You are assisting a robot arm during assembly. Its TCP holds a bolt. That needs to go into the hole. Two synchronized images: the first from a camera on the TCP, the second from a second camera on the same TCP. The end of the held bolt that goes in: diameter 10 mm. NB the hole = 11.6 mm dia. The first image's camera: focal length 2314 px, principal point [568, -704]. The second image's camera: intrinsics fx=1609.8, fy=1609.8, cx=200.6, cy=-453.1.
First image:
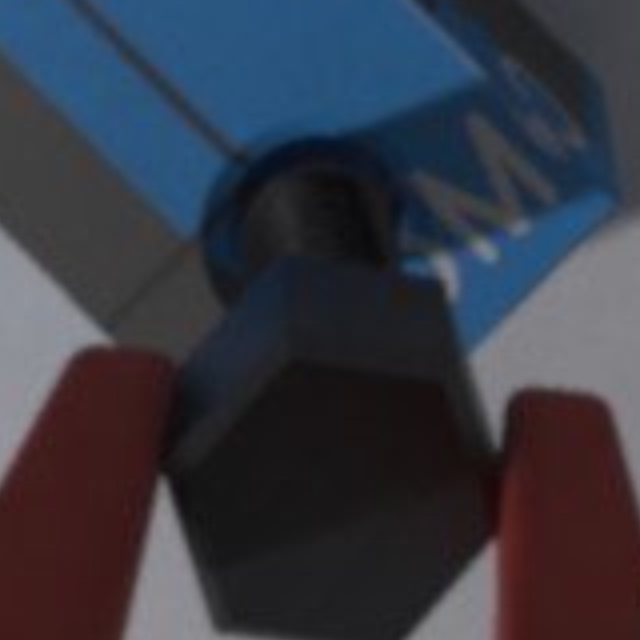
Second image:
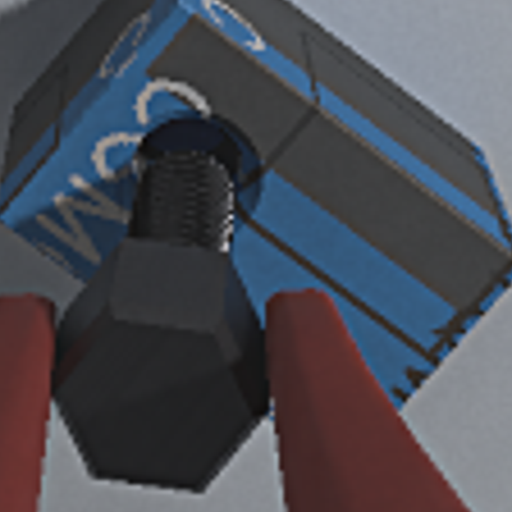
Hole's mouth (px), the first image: [316, 234]
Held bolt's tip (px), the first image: [319, 236]
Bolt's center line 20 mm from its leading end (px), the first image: [329, 387]
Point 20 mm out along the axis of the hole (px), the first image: [292, 378]
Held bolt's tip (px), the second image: [186, 193]
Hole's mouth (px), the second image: [188, 180]
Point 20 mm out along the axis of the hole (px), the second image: [192, 299]
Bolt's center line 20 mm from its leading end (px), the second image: [168, 314]
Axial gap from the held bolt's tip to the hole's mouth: 1.6 mm
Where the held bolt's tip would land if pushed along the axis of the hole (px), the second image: [185, 185]
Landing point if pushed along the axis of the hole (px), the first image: [320, 226]

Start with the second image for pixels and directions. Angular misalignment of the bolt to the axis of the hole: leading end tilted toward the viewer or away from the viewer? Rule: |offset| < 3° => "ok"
ok

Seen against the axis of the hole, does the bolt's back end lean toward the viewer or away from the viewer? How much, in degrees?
1° toward

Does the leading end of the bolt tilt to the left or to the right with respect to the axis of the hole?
Right

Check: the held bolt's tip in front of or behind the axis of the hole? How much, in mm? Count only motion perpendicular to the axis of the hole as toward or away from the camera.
0.5 mm behind

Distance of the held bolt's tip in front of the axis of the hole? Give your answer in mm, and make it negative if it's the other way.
-0.5

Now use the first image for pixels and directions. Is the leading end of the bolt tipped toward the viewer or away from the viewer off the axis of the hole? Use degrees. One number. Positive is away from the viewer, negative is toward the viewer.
0
